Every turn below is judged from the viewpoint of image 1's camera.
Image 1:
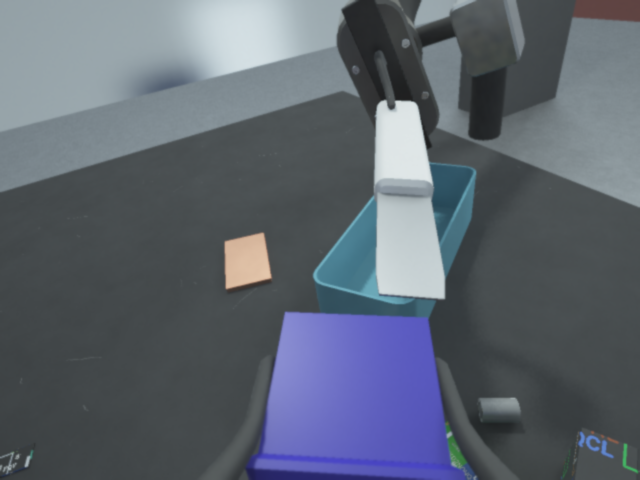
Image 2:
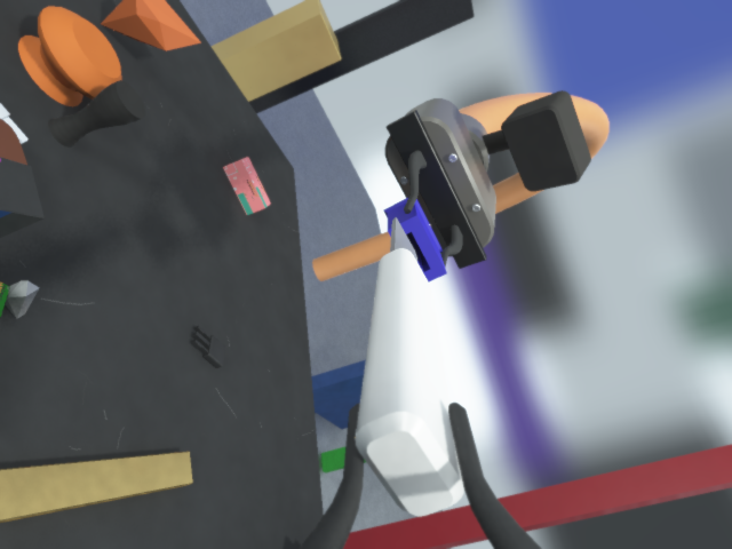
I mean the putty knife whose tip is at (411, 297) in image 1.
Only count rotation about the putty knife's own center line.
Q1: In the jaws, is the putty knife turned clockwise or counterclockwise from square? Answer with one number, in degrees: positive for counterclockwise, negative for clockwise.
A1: -29
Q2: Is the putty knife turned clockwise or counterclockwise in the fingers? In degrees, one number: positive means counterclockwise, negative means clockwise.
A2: -29
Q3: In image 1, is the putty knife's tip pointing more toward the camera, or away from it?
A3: toward
